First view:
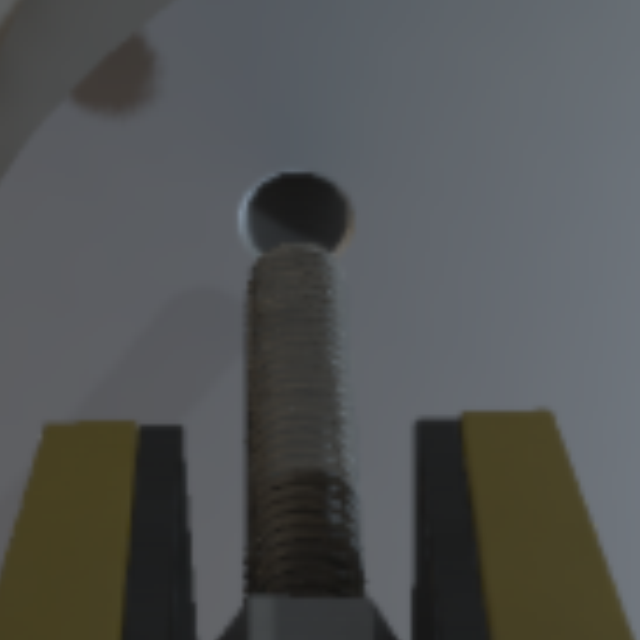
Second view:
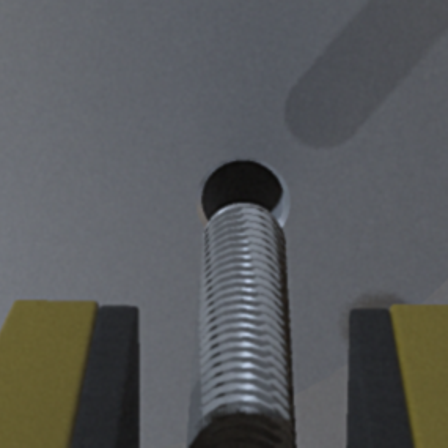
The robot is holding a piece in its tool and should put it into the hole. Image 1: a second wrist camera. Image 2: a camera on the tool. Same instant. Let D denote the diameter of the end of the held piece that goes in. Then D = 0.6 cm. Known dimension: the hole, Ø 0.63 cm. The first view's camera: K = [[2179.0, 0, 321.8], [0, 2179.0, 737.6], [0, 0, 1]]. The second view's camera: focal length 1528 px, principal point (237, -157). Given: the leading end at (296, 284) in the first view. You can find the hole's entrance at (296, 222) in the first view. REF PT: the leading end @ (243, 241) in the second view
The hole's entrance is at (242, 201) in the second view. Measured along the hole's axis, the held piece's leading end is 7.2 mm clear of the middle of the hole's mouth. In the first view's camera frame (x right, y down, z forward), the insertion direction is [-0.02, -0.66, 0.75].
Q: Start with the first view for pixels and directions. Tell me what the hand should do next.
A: It's lined up and straight, so push it straight in.

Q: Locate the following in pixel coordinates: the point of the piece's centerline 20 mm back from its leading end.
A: (302, 482)

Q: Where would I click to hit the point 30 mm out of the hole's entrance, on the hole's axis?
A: (304, 513)

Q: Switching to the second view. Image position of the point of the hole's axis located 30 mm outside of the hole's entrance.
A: (240, 412)

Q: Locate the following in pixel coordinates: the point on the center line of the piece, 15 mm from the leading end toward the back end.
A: (242, 343)

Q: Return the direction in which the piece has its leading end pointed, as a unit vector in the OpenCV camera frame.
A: [0.01, -0.16, 0.99]

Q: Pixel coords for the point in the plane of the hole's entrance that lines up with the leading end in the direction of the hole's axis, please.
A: (244, 201)

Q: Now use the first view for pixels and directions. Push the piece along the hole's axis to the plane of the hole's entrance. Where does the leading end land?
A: (295, 223)
